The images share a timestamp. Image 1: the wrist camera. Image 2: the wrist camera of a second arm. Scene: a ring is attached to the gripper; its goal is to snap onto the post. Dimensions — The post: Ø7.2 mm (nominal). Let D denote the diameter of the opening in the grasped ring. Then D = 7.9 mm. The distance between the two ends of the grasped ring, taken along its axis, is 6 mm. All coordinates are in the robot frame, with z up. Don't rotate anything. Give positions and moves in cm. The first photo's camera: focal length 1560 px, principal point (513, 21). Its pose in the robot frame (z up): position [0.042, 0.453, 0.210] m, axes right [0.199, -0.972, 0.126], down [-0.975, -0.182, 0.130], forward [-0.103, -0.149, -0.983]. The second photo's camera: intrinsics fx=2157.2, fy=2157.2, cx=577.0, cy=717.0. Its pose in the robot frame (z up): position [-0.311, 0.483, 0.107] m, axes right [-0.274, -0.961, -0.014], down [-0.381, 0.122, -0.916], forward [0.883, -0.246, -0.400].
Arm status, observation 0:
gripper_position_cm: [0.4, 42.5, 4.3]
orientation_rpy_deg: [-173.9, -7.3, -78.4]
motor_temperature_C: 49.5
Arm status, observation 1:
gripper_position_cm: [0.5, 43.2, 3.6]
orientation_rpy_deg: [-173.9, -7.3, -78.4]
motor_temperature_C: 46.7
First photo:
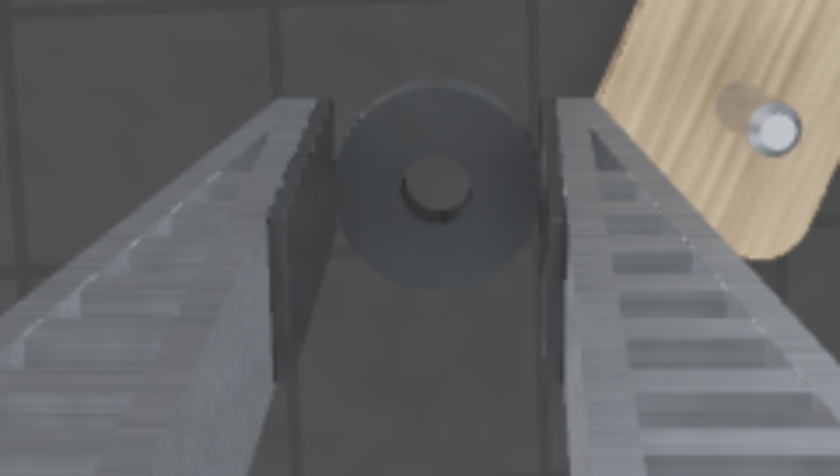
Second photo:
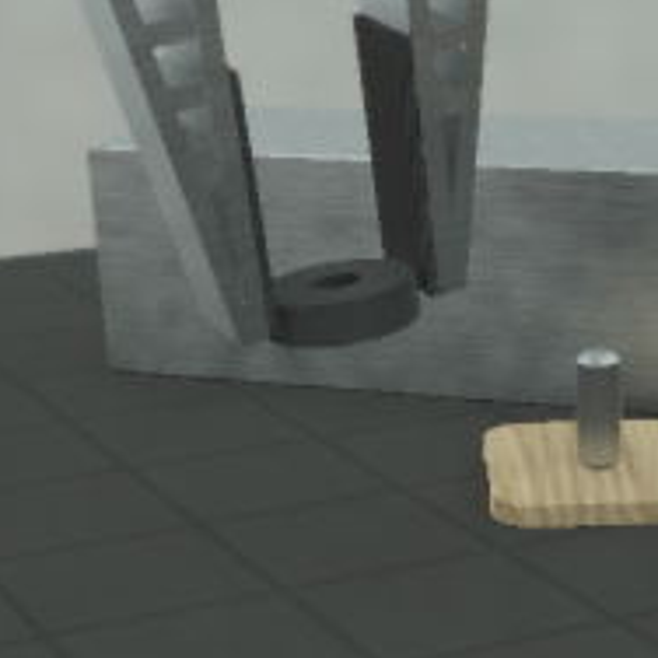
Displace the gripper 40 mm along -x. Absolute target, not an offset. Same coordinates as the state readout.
[-3.5, 43.2, 3.6]
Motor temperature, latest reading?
46.7 C
